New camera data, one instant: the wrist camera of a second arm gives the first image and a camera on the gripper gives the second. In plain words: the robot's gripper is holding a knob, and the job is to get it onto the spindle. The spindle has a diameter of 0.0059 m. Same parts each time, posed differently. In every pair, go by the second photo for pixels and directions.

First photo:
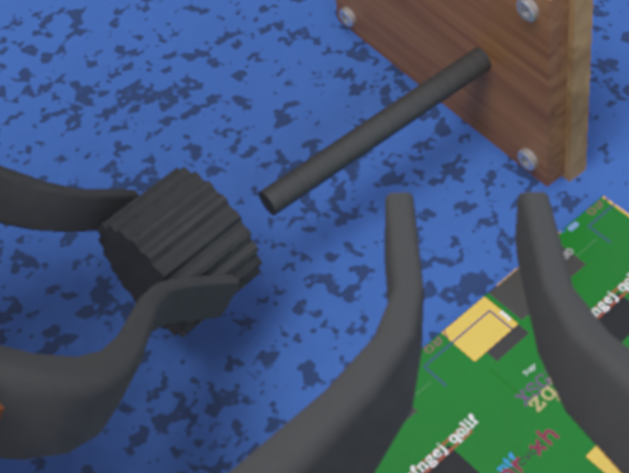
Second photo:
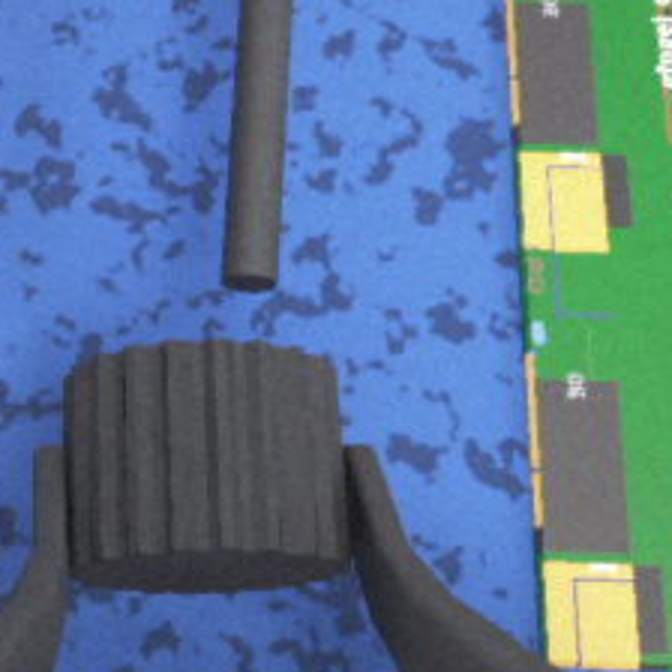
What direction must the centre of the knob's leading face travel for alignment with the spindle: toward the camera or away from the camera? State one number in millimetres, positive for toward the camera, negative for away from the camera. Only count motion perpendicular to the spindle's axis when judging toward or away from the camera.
1.3
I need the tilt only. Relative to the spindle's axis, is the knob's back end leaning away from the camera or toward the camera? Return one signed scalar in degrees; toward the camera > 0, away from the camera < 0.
0
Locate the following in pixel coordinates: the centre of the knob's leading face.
[199, 379]
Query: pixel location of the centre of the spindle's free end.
[248, 283]

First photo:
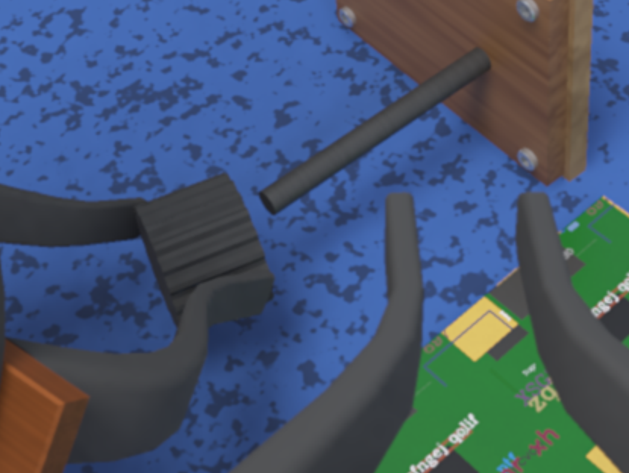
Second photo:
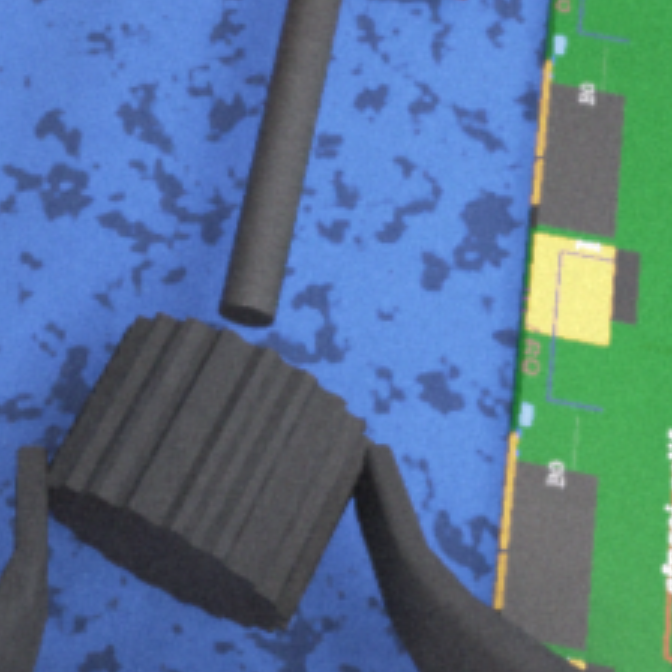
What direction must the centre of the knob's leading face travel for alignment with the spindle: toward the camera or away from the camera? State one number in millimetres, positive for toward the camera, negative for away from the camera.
3.0
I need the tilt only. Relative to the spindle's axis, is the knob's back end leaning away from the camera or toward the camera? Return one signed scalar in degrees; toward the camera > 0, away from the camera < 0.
2
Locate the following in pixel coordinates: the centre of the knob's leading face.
[248, 391]
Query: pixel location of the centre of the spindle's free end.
[246, 316]

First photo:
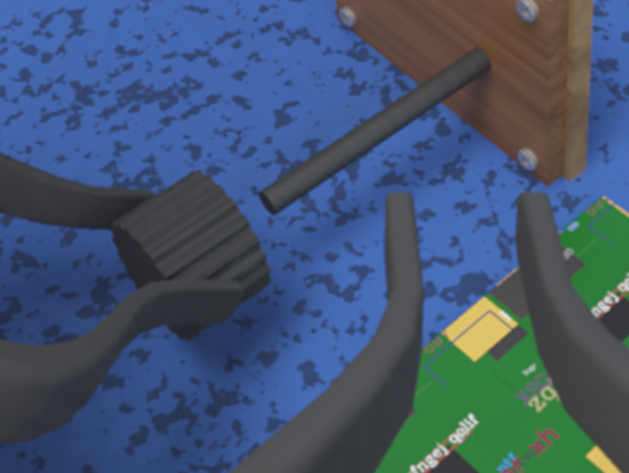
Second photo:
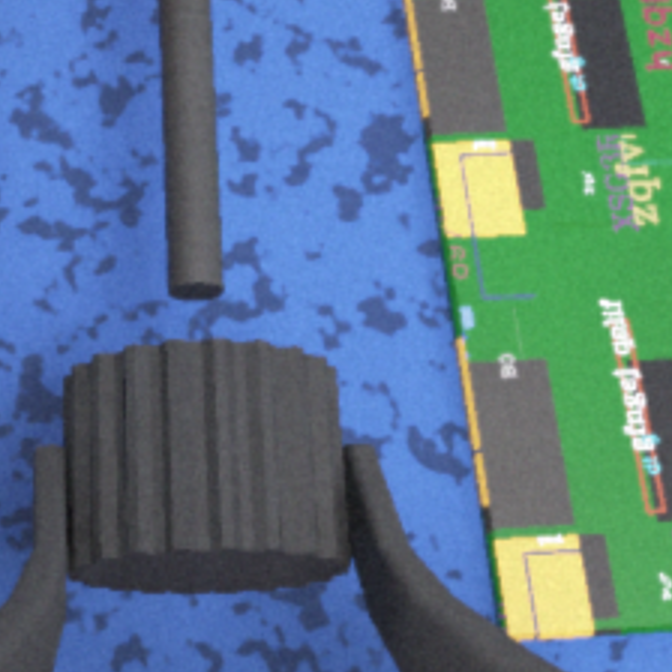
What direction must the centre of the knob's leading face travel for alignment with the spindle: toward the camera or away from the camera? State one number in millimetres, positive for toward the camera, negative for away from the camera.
0.0
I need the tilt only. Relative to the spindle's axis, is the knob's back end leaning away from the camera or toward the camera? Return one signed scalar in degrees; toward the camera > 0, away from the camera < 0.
0
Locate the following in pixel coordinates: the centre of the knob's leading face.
[199, 379]
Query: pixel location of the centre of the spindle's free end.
[195, 292]

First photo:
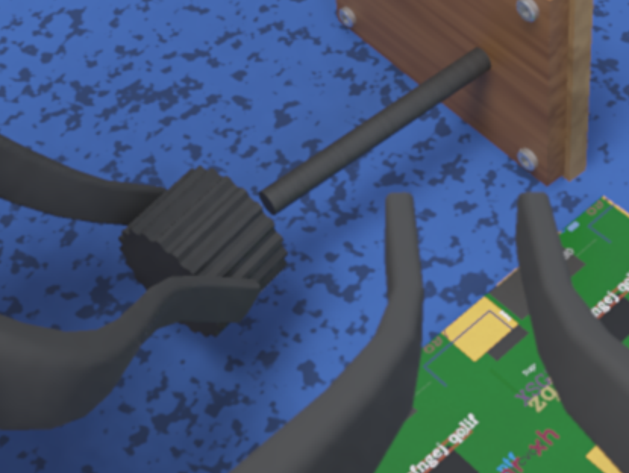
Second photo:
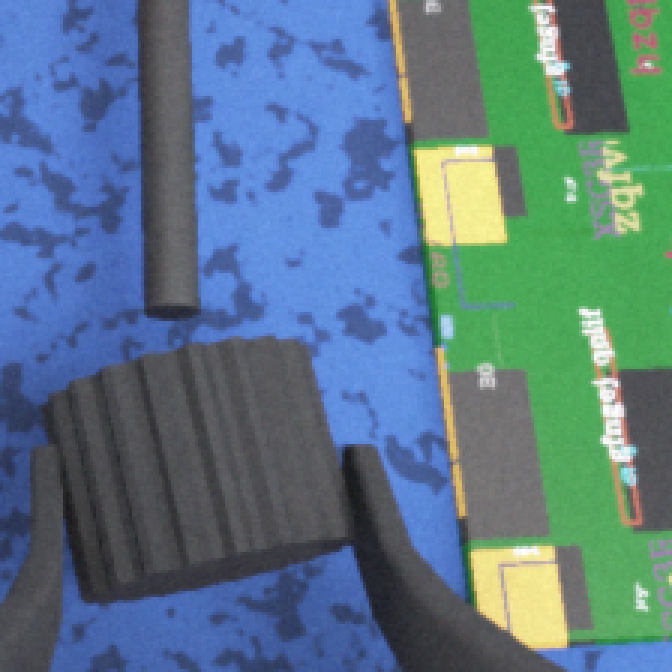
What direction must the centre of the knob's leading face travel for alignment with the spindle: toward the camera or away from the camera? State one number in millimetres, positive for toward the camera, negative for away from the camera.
-1.3
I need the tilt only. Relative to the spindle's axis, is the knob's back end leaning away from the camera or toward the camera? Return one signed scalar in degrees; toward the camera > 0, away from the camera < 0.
-1
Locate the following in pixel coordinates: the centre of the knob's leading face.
[174, 380]
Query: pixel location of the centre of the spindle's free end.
[172, 312]
